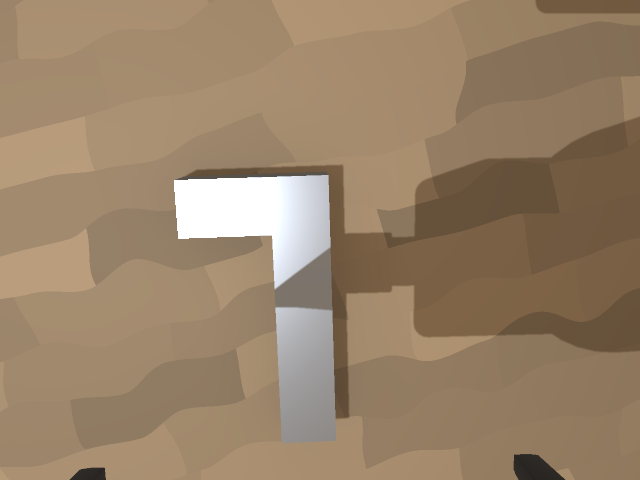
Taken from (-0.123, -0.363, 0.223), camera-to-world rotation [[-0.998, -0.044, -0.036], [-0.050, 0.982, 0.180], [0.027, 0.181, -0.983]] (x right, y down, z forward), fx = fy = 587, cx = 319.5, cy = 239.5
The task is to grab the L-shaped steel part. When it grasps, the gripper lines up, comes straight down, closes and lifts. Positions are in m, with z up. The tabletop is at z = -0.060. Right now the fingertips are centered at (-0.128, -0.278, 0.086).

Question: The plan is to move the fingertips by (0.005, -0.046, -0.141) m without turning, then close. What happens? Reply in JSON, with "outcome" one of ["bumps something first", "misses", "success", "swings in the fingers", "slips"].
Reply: {"outcome": "bumps something first"}

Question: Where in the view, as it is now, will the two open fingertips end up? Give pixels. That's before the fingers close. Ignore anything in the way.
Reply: (191, 215) and (409, 211)

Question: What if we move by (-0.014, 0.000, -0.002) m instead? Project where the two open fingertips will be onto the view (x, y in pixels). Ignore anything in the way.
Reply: (164, 472) and (565, 459)

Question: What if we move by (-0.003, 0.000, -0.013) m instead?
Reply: (131, 447) and (506, 435)

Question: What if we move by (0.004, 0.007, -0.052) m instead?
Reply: (144, 405) and (446, 396)
